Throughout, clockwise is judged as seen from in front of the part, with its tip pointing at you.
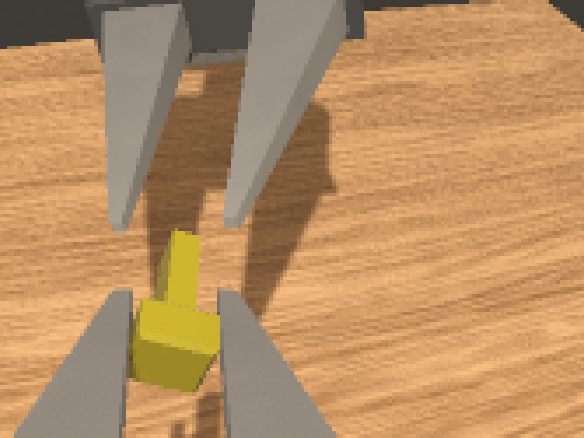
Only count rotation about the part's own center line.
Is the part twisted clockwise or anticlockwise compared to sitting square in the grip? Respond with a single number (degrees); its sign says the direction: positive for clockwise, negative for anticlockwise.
-16
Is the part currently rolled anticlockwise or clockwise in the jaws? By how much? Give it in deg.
anticlockwise, 16°
